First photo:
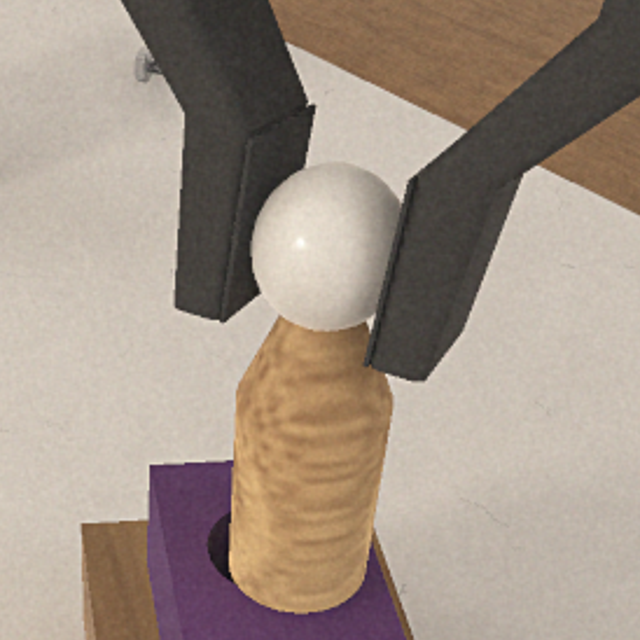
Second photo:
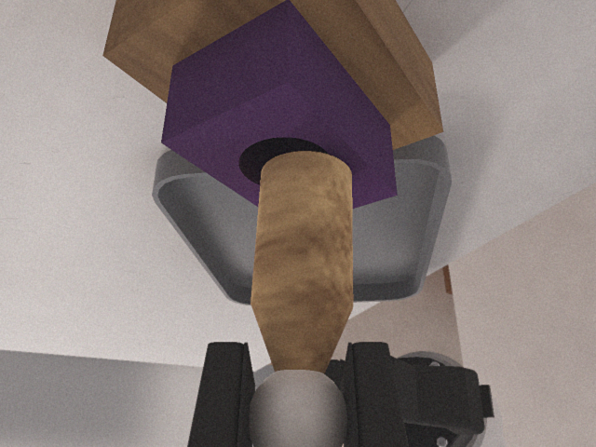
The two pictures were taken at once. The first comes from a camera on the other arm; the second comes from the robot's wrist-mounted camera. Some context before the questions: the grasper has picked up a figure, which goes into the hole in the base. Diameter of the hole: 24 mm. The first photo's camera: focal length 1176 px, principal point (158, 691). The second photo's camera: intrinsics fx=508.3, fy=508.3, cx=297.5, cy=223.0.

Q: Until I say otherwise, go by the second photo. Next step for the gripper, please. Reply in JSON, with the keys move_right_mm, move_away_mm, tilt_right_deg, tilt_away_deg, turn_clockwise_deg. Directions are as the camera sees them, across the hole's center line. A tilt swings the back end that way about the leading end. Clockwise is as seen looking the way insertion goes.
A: {"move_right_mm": -5.5, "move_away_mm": -3.0, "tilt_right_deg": 2, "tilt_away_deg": -2, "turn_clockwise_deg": 0}

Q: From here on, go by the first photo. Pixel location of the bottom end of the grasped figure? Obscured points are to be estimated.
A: (296, 564)

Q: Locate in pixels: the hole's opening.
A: (274, 547)

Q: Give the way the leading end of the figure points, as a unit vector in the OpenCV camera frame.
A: [0.02, 0.63, 0.78]

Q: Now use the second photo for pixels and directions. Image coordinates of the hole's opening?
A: (285, 165)

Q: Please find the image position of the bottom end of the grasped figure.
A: (306, 175)

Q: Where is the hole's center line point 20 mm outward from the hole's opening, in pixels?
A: (284, 235)

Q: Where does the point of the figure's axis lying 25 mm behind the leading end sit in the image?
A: (303, 264)

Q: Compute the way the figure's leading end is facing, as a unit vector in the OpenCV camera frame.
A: [0.04, -0.90, 0.43]

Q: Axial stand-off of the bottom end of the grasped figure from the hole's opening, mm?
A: 0.9 mm

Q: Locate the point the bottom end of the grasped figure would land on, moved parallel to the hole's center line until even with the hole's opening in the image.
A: (306, 172)

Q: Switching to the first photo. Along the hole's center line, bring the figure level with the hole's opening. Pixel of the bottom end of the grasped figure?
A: (296, 568)

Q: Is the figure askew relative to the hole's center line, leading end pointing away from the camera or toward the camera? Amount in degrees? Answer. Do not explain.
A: 1 deg away
